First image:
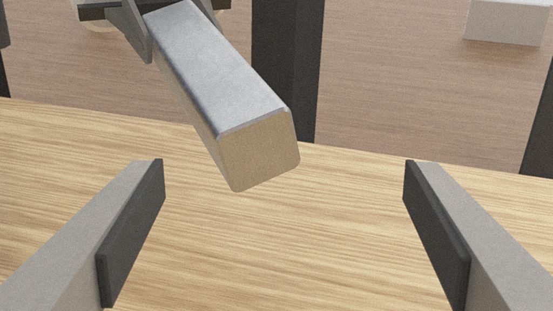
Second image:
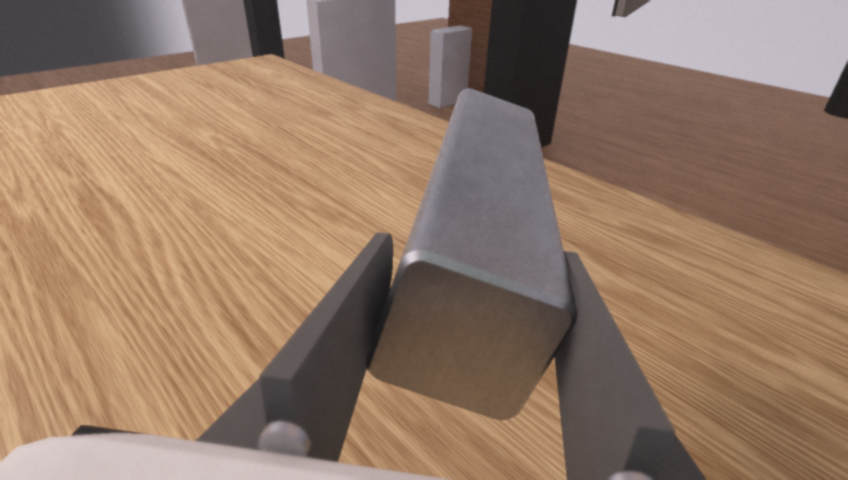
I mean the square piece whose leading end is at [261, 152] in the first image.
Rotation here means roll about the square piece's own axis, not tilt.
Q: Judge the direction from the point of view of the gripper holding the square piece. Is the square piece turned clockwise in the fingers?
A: Yes
